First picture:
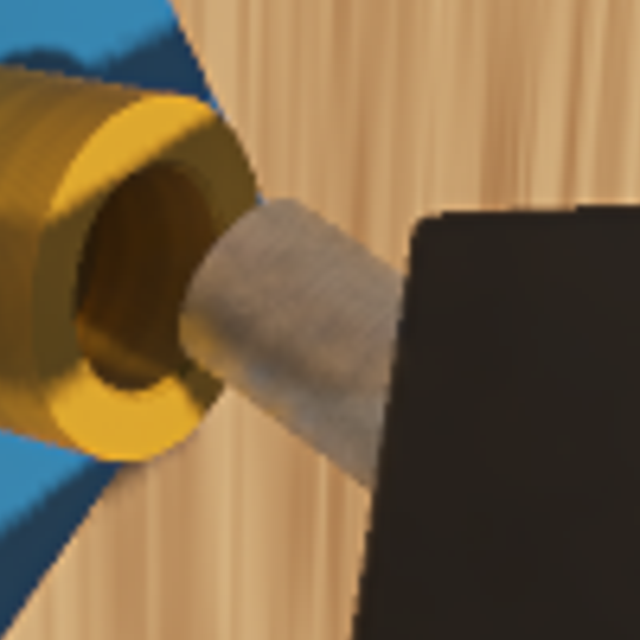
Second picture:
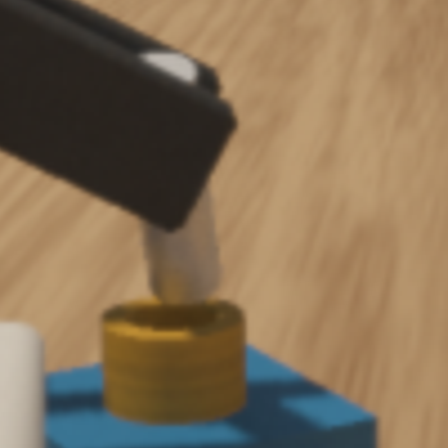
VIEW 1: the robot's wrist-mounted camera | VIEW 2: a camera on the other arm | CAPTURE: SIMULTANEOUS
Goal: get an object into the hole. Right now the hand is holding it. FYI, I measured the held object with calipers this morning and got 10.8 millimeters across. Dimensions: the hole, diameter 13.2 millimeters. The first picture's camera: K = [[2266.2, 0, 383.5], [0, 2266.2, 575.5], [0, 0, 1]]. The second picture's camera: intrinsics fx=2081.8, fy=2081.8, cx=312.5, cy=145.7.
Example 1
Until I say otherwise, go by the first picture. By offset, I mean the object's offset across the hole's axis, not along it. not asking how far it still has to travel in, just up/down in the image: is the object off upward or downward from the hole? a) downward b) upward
b
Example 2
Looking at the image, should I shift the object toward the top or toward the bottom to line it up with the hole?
Shift it toward the bottom of the image.
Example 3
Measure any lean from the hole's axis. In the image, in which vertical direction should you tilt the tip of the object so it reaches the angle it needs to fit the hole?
Down
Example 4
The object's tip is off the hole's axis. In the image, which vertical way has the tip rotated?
Up
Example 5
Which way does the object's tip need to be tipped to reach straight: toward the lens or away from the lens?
Away from the lens, by 6°.
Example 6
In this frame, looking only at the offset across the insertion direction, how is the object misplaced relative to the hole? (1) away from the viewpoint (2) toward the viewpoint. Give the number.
1
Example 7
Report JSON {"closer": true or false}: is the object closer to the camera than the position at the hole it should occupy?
{"closer": false}
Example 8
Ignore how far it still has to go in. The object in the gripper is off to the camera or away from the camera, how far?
Away from the camera, 1.6 mm.
